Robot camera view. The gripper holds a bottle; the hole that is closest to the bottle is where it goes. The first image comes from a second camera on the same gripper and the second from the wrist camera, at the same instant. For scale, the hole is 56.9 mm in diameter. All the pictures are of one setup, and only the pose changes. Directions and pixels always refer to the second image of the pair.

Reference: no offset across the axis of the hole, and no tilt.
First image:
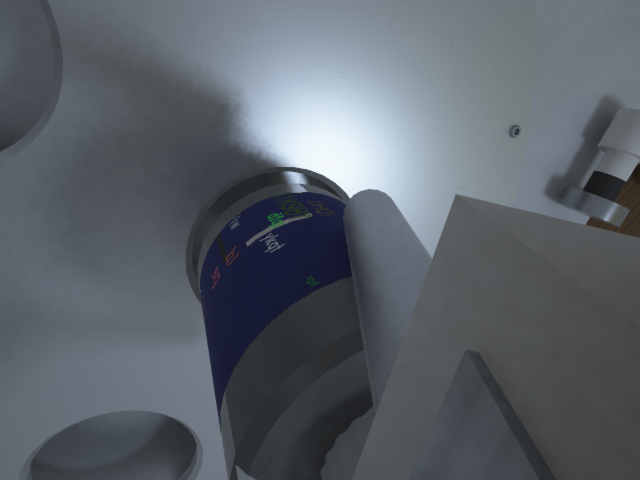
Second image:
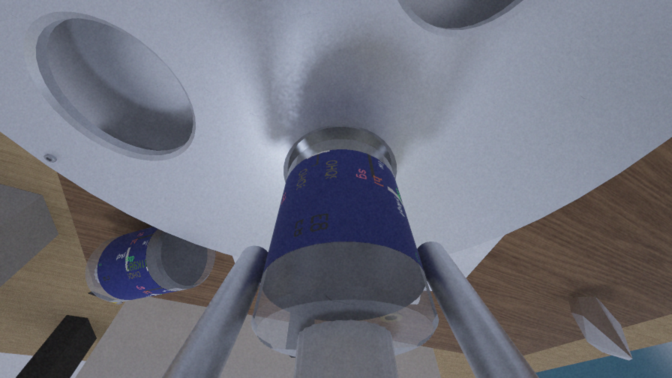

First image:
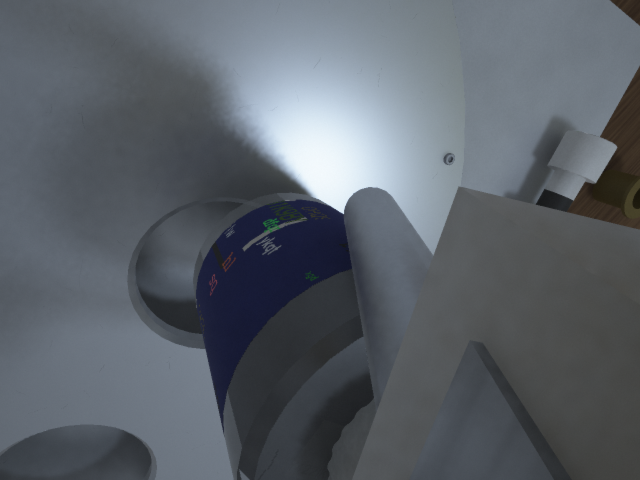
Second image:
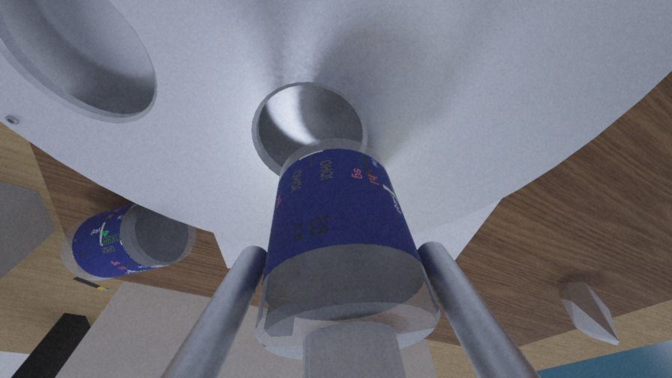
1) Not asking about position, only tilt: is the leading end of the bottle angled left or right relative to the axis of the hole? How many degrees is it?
Left, 4°
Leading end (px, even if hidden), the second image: [333, 182]
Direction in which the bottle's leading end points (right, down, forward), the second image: [-0.08, -0.67, 0.74]
